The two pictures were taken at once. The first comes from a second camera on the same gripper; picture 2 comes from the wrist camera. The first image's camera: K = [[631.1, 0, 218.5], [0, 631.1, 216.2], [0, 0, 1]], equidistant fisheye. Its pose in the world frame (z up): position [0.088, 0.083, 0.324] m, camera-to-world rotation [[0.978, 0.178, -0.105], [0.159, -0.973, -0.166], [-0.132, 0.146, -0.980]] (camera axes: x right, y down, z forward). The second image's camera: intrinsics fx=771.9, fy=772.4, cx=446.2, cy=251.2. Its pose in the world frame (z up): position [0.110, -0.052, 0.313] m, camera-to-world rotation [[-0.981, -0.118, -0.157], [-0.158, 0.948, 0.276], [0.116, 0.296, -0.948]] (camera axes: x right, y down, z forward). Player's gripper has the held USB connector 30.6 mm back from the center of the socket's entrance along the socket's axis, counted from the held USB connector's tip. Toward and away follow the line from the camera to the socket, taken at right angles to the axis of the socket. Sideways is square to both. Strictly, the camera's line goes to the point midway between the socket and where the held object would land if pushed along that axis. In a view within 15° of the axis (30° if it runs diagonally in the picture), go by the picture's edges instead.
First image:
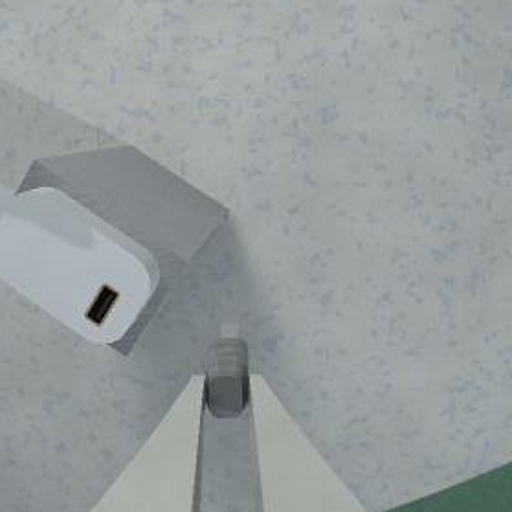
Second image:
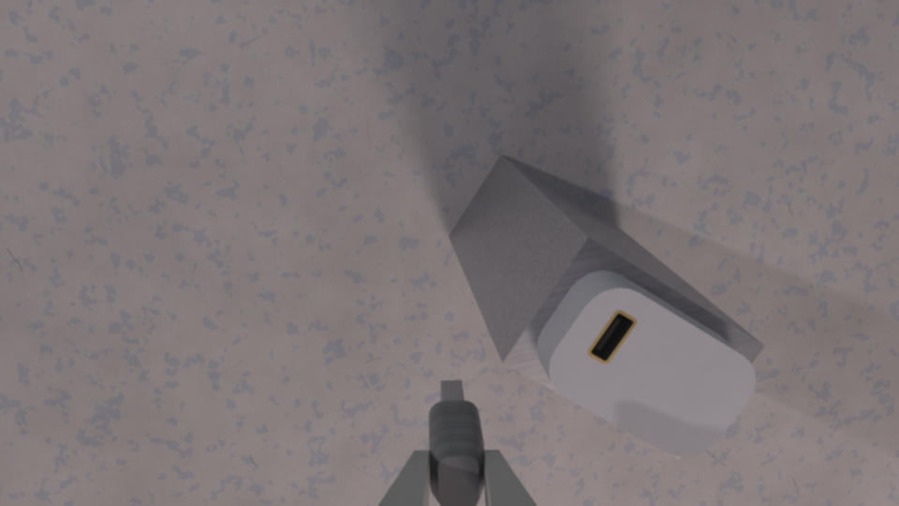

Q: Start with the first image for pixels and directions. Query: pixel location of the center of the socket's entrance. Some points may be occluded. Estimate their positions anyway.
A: (101, 305)

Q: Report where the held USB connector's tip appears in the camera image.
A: (230, 345)

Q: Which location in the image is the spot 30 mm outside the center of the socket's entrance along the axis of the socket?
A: (69, 335)

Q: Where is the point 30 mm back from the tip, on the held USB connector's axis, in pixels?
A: (225, 397)

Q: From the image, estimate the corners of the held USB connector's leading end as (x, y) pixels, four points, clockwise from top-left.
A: (221, 323), (239, 323), (239, 365), (222, 365)

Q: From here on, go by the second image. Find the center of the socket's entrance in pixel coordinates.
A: (612, 337)

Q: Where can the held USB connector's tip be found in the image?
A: (451, 406)

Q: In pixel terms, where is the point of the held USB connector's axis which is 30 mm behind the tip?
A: (458, 483)

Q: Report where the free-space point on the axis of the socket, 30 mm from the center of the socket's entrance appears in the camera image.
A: (656, 392)

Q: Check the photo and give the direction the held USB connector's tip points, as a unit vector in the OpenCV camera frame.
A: [-0.04, -0.25, 0.97]

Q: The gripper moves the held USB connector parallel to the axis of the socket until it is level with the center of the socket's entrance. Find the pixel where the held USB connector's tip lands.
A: (436, 346)

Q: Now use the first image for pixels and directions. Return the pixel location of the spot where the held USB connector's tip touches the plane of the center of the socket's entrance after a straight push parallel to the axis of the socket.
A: (241, 311)

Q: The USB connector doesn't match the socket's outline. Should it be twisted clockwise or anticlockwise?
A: clockwise

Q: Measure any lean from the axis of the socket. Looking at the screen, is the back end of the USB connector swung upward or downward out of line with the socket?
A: downward

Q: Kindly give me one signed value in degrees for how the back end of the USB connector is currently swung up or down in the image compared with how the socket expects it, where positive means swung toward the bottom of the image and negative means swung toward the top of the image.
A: +3°

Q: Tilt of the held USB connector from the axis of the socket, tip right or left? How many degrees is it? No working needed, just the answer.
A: Left, 5°

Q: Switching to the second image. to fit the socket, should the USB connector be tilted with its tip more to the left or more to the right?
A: left
